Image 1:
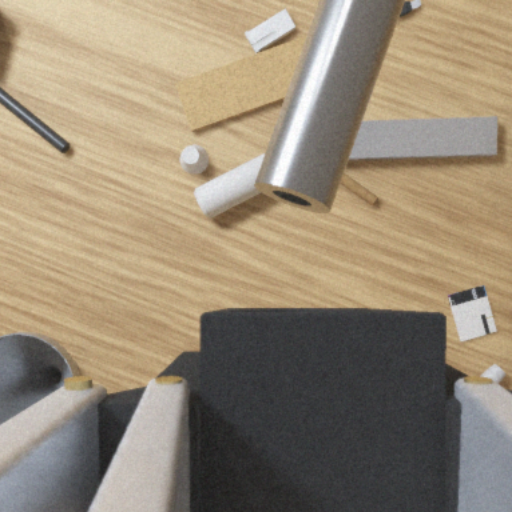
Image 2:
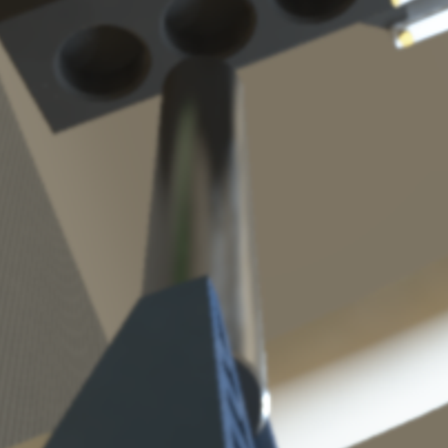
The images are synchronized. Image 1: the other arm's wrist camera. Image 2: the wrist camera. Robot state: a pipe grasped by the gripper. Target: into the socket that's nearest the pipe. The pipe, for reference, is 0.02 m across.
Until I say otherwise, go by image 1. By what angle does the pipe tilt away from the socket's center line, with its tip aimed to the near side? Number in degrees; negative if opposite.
3
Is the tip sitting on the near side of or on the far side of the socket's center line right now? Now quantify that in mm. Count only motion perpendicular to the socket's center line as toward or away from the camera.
5.6 mm to the far side
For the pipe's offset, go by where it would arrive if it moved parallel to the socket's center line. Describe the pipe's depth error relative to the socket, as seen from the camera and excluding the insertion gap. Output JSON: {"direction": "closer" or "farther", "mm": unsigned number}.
{"direction": "farther", "mm": 5.6}
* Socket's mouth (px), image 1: [289, 309]
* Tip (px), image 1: [292, 198]
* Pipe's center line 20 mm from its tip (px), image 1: [319, 122]
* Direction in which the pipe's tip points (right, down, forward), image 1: [-0.33, 0.94, 0.00]
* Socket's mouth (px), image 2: [208, 24]
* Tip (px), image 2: [202, 93]
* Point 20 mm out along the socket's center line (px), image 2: [220, 69]
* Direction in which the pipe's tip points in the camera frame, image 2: [0.00, -0.29, 0.96]
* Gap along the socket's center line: 27.5 mm
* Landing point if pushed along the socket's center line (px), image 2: [187, 29]
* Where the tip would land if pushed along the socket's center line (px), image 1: [291, 309]
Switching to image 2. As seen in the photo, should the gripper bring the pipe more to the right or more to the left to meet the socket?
It should bring it more to the right.
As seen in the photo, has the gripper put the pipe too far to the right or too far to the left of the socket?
It has put it too far to the left.
